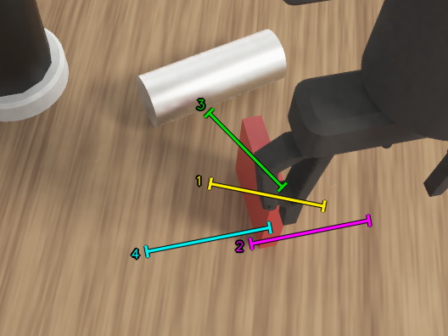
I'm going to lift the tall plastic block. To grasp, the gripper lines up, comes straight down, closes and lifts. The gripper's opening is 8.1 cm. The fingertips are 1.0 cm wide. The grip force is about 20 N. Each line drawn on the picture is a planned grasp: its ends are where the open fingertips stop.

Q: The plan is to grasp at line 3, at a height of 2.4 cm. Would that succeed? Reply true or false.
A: false
